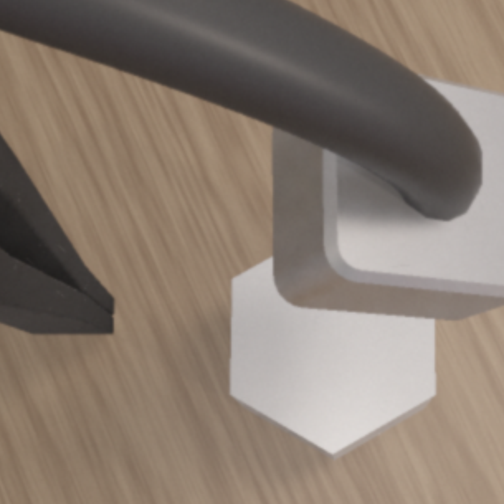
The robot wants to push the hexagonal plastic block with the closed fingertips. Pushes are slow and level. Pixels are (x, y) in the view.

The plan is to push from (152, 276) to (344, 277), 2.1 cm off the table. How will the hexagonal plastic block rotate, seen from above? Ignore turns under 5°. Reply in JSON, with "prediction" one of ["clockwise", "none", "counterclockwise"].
{"prediction": "clockwise"}
